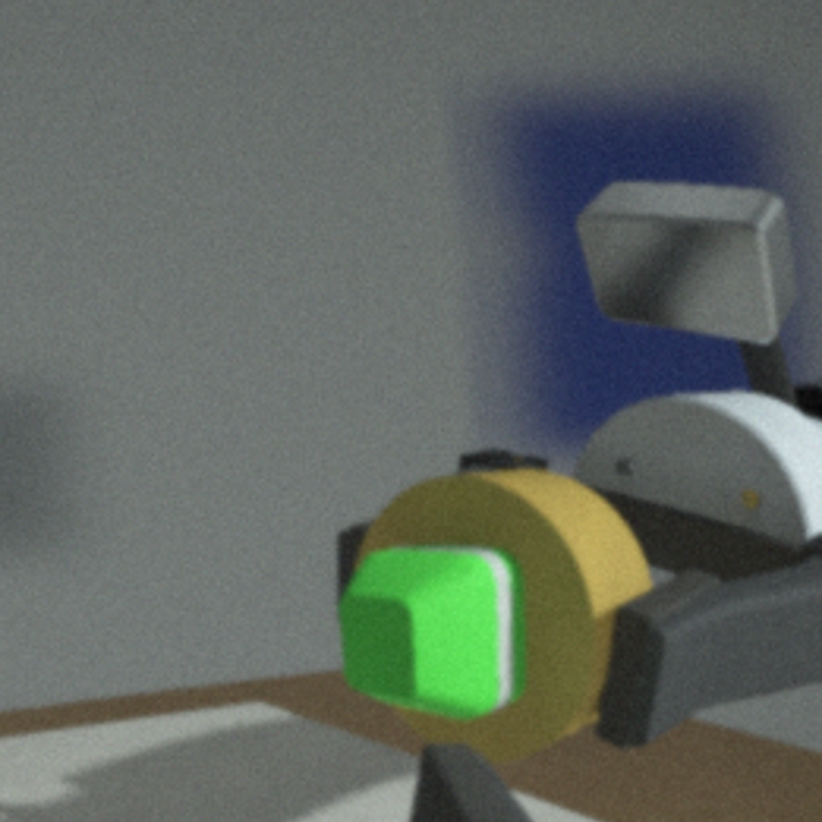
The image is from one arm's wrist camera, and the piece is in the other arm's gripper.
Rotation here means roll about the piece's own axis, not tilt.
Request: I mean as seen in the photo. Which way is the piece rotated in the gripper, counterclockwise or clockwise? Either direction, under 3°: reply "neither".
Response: Counterclockwise

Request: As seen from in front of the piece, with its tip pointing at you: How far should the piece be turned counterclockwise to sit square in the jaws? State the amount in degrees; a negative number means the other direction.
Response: -11
